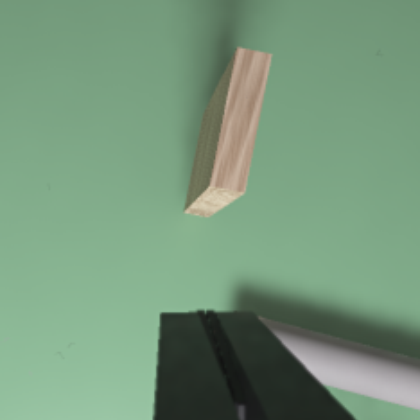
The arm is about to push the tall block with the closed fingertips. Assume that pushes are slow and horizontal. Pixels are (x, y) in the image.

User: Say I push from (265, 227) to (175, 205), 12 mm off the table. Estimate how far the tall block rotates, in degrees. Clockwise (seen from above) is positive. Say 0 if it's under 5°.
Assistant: 38
